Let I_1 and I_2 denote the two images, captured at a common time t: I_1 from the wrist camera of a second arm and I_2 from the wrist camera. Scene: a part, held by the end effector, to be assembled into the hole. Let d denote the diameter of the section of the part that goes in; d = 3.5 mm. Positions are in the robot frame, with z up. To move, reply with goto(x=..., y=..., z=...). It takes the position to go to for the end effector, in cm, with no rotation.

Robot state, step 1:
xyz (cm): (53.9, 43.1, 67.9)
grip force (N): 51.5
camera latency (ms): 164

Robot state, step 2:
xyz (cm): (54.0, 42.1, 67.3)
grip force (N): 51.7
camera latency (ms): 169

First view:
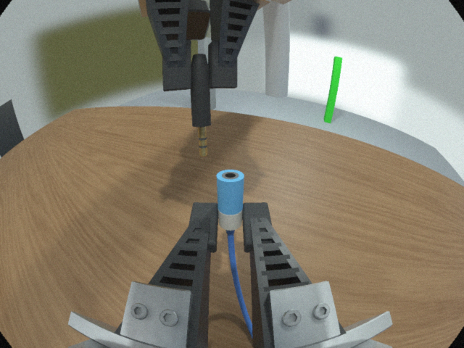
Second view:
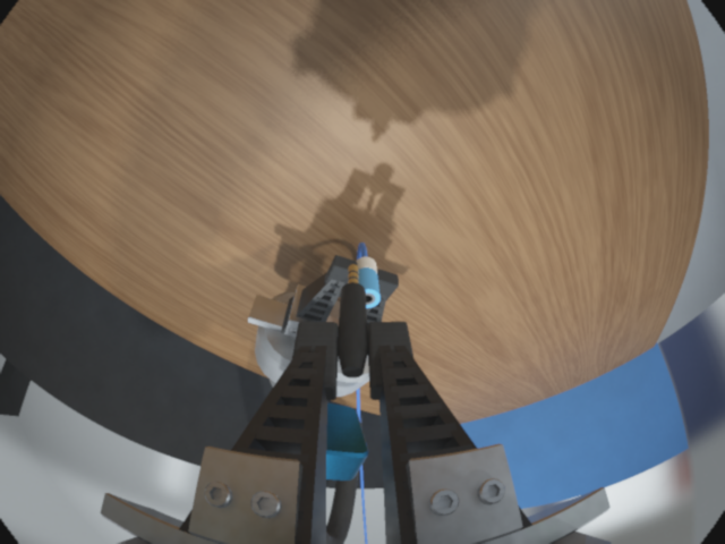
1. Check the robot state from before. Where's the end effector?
(54.0, 42.1, 67.3)

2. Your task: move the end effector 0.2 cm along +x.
goto(x=54.2, y=42.1, z=67.3)

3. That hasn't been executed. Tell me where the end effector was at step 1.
(53.9, 43.1, 67.9)

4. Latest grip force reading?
51.7 N
